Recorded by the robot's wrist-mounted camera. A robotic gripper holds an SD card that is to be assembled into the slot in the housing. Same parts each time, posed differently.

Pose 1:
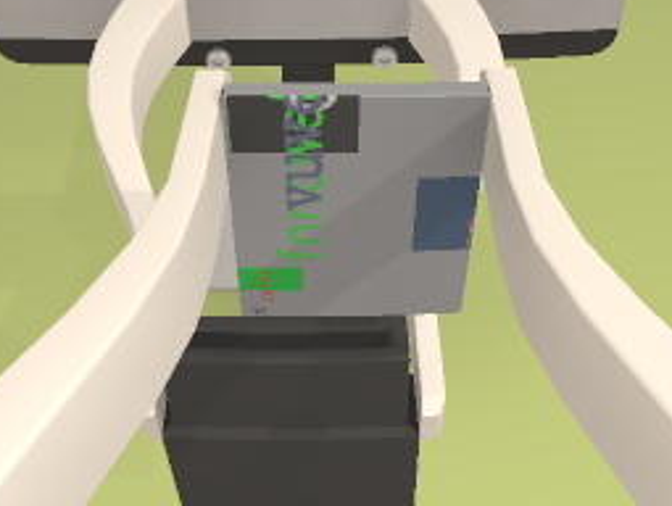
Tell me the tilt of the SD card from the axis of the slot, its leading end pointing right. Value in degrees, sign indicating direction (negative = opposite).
-1
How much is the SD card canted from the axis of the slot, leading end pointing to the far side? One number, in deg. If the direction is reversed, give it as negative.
4
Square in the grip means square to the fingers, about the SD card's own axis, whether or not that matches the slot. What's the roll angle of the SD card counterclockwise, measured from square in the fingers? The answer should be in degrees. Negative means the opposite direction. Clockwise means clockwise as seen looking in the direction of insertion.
2

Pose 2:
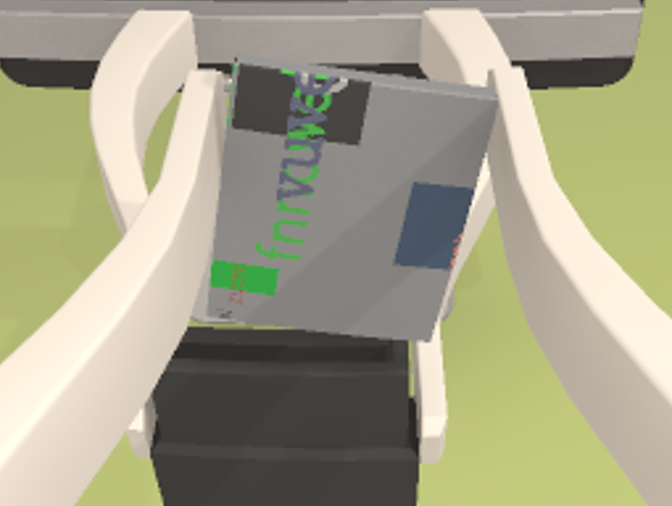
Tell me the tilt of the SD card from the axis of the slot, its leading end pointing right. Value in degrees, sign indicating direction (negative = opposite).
-9
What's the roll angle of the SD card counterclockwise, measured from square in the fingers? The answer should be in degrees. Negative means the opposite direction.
0

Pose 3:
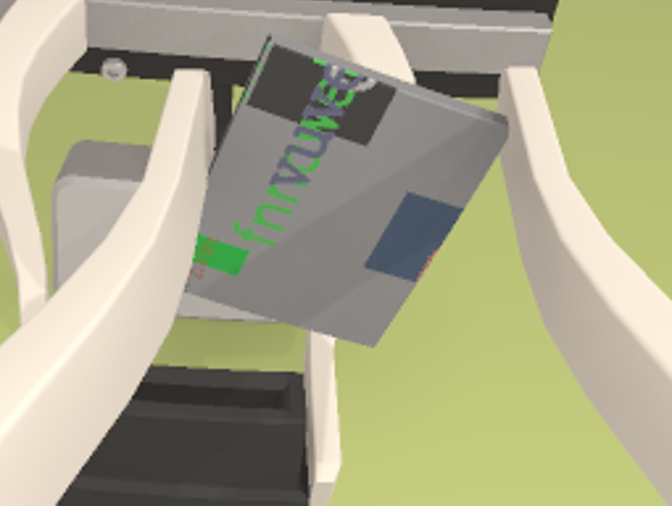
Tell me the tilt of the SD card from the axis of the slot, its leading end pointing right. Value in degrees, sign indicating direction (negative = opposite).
-16
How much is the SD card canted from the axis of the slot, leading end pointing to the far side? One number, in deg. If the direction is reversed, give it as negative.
-1
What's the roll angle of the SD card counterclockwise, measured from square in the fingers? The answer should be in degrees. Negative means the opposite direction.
1
